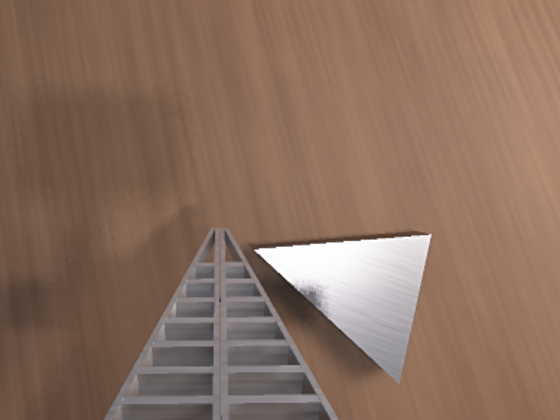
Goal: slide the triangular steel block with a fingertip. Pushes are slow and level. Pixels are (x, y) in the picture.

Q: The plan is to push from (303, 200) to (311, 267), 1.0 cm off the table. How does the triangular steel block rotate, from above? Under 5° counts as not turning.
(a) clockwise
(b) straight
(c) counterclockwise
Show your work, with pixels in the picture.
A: In the picture, it goes mostly down.
The center of mass is at (355, 283).
The push's line passes left of the center of mass.
Pushing down, left of the center of mass, turns it counterclockwise.
Answer: c
